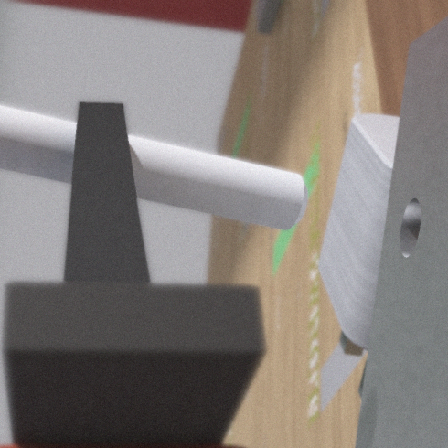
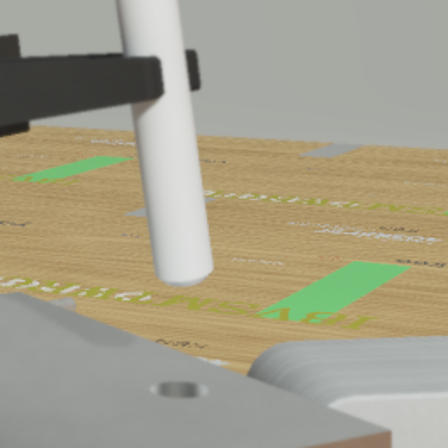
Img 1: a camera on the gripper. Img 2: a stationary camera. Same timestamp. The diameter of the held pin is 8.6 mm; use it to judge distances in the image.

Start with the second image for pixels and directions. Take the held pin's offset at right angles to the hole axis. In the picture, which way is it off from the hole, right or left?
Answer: right

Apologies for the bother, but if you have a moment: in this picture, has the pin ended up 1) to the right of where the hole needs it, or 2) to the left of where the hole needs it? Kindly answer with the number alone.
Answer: 1

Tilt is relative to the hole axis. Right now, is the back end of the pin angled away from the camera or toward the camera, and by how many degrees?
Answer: Toward the camera, 10 degrees

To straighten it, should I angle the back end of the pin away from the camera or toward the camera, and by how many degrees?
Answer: Away from the camera, 10 degrees

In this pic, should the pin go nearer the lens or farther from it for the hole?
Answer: Farther

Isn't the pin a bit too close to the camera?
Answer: Yes

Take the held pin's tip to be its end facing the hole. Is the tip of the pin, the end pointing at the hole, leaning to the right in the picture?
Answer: Yes
